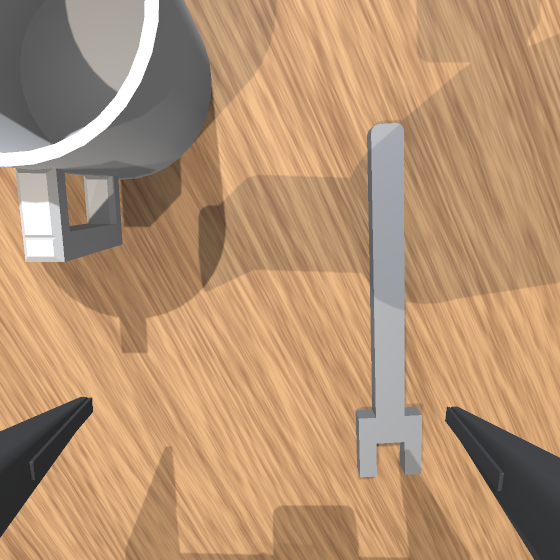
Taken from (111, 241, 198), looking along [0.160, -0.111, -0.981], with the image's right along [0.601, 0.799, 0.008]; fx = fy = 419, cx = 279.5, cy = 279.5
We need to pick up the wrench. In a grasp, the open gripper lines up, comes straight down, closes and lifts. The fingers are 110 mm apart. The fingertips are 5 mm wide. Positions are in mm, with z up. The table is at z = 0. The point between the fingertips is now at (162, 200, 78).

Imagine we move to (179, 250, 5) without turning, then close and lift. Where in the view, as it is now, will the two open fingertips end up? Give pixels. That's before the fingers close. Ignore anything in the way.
(262, 297) and (493, 304)

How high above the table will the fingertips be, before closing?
5 mm

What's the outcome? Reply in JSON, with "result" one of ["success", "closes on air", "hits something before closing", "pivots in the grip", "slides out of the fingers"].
{"result": "success"}
